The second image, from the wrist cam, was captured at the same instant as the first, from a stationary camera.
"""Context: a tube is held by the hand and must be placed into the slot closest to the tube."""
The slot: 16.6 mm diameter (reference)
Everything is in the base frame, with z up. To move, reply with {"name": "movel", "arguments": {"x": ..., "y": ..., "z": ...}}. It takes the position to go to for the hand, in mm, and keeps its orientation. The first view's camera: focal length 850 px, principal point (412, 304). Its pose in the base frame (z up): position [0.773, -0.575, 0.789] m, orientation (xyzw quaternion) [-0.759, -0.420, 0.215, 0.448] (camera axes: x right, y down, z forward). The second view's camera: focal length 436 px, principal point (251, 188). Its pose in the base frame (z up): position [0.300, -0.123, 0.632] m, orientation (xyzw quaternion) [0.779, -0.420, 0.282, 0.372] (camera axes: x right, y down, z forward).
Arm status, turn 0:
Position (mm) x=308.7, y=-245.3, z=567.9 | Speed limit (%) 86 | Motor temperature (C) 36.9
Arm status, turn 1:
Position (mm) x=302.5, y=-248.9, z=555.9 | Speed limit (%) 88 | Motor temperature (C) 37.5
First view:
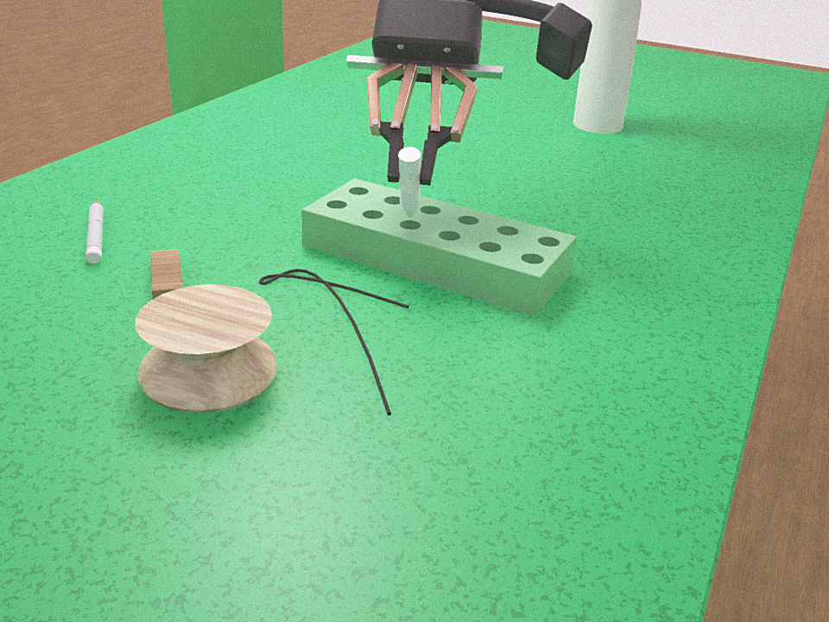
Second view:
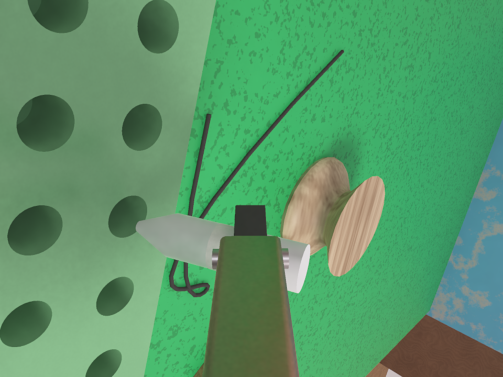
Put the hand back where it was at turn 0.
{"name": "movel", "arguments": {"x": 308.7, "y": -245.3, "z": 567.9}}

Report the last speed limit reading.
88%

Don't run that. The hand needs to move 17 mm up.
{"name": "movel", "arguments": {"x": 302.5, "y": -248.9, "z": 572.9}}
